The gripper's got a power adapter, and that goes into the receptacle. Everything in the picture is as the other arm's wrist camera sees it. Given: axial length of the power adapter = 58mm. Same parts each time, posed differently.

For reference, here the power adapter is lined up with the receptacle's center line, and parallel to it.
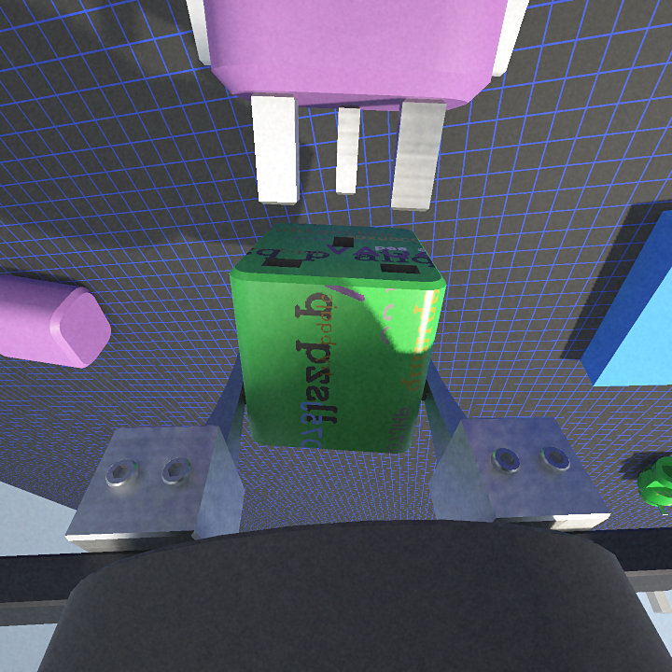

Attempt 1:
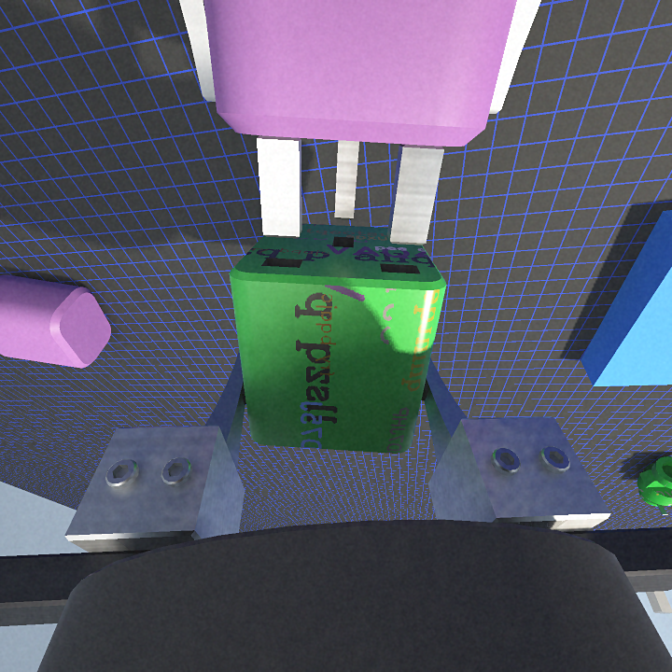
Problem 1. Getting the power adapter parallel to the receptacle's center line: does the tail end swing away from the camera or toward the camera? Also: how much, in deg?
2.3° away

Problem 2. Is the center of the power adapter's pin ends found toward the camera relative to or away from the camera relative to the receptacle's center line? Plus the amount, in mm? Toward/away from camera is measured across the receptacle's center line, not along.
0 mm

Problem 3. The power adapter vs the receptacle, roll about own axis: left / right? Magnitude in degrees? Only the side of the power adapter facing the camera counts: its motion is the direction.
2.2° right

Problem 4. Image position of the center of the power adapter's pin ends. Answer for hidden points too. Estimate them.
(344, 224)
